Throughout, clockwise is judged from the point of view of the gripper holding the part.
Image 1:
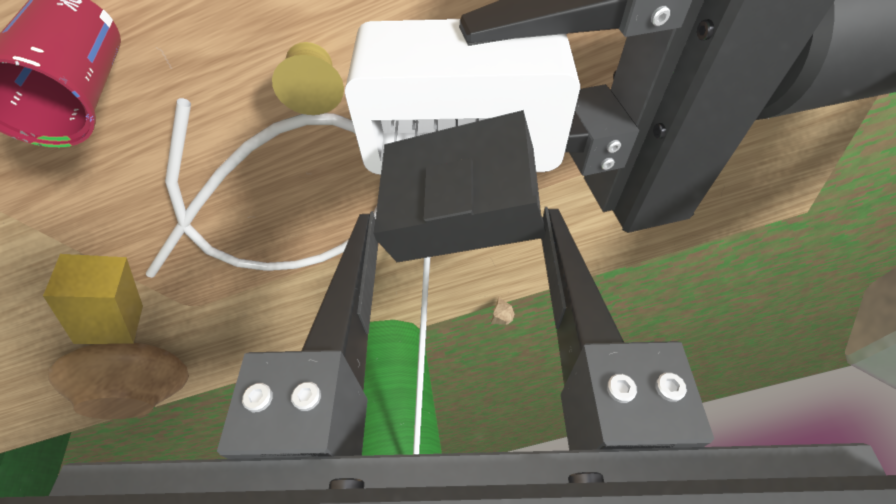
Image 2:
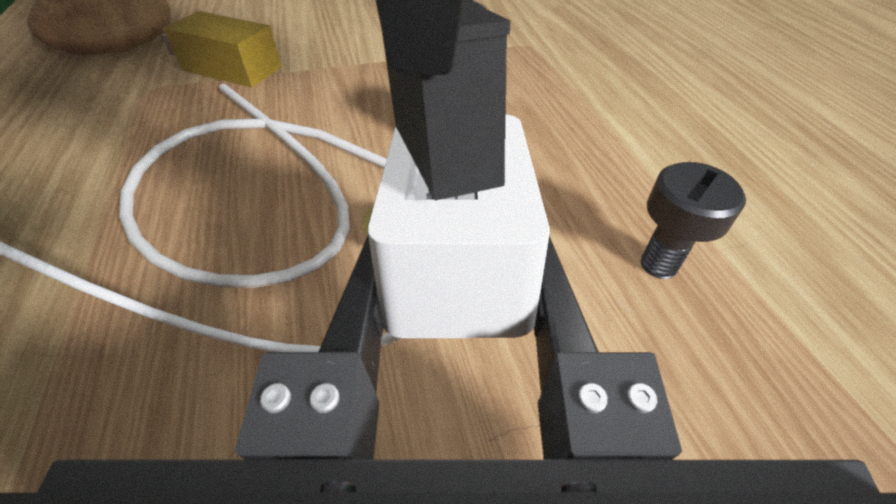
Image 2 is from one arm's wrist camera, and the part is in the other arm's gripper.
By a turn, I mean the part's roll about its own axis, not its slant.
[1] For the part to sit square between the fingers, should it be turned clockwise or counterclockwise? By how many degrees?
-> 17.4° clockwise
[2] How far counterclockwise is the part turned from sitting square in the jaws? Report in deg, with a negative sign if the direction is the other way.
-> 17.4
